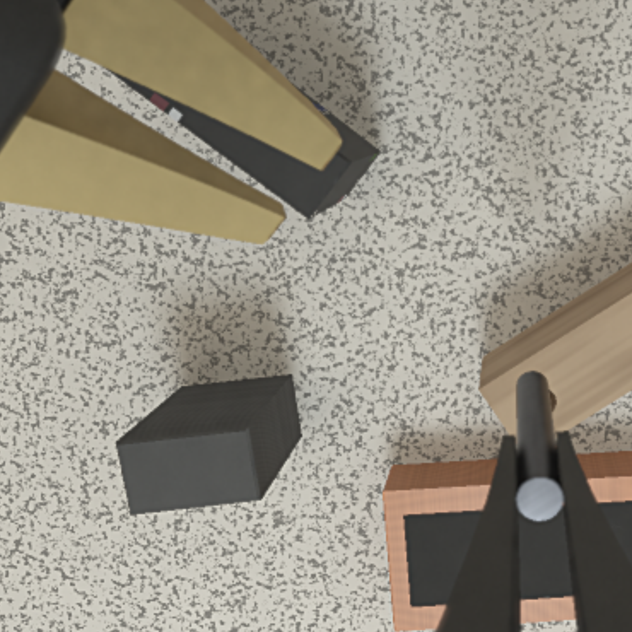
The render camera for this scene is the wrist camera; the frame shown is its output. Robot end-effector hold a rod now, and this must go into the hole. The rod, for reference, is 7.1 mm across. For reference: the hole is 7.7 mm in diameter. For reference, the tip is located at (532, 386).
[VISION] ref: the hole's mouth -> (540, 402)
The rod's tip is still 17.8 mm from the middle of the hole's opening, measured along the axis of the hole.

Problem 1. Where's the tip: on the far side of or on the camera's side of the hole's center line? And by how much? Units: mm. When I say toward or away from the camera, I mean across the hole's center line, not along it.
11.5 mm to the camera's side
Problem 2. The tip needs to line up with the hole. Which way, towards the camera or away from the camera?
away
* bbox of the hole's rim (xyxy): [524, 387, 556, 417]
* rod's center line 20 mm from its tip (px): (535, 428)
